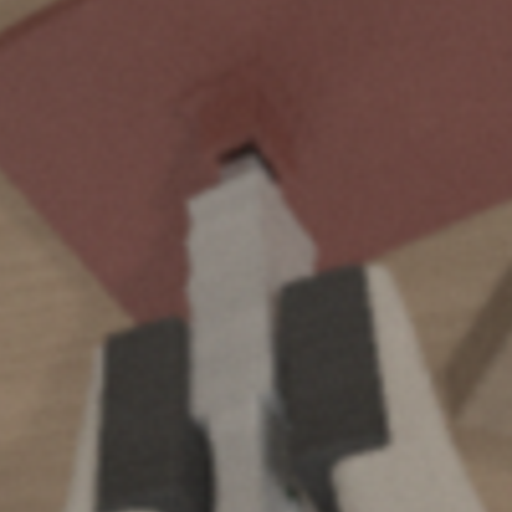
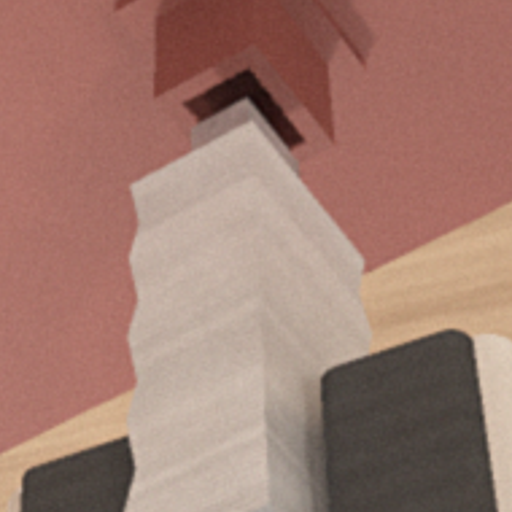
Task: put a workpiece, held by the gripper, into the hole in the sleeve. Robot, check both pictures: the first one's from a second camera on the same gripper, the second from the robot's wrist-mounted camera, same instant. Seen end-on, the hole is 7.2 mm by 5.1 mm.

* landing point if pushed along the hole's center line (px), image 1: (249, 168)
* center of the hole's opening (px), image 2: (245, 122)
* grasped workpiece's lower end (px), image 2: (245, 143)
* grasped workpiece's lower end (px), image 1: (249, 179)
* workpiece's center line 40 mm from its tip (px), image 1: (264, 434)
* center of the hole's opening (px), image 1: (248, 169)
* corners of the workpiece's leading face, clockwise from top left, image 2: (191, 125), (246, 95), (299, 161), (244, 189)
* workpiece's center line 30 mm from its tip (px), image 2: (258, 459)

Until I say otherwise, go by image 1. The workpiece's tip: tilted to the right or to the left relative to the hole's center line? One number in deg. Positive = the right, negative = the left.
0
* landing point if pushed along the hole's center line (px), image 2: (244, 123)
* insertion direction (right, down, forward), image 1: [0.02, -0.66, 0.75]

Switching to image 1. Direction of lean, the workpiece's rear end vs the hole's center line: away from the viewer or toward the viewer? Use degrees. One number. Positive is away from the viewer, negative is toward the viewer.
0

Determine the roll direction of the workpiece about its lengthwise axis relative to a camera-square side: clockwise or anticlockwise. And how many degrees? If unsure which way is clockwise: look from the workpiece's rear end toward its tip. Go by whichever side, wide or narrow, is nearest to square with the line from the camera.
Hard to tell from this view: probably between 10° anticlockwise and 38° anticlockwise. I'd look again from closer, or from another side.
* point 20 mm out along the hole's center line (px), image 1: (254, 281)

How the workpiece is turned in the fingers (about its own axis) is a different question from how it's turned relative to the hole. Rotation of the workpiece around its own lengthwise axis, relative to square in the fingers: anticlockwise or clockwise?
anticlockwise
